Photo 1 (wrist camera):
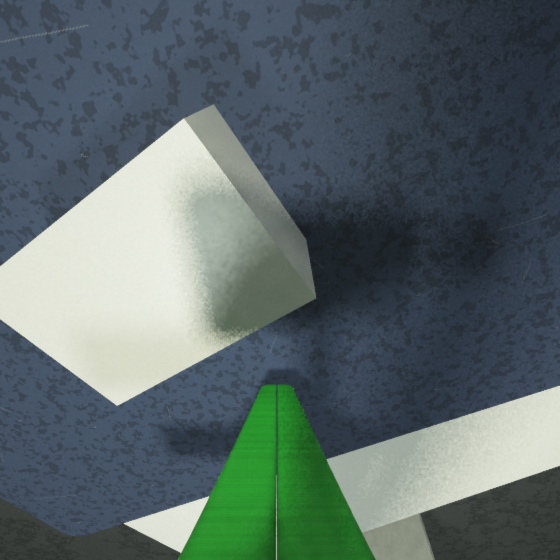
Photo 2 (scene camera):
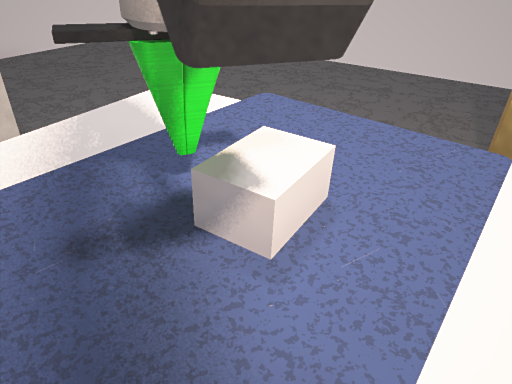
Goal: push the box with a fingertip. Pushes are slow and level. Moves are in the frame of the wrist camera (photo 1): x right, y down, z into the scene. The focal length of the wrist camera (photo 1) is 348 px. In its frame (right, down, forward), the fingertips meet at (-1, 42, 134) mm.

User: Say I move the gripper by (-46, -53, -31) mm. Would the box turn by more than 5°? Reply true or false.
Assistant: true
